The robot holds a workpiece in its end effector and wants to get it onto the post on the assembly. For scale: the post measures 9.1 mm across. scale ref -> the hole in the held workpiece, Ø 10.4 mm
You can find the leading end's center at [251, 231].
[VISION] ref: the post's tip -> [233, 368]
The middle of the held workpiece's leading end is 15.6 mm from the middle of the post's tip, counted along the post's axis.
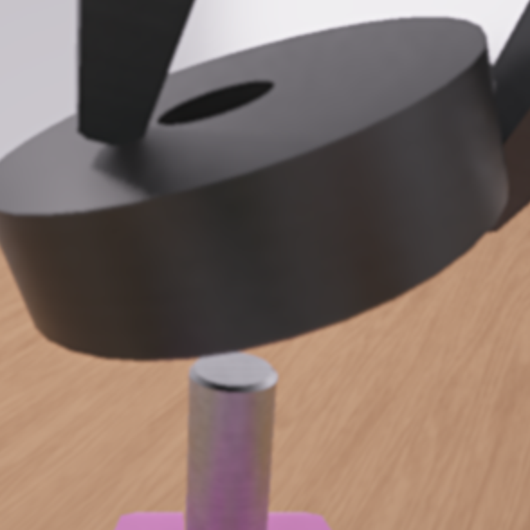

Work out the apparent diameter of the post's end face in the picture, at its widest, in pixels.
77 px
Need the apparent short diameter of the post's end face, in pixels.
32 px
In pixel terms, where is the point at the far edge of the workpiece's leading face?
[247, 161]
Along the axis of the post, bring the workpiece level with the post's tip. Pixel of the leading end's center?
[244, 385]
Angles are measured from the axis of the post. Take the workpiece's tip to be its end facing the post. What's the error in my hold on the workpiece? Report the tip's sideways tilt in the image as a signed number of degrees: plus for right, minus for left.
17°
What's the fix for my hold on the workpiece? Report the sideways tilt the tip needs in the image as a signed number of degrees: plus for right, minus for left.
-17°
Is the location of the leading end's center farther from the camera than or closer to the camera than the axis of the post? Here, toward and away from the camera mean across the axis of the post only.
closer
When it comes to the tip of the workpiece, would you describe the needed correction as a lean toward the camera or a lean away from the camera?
Toward
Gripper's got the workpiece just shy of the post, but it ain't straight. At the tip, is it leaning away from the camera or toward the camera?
Away
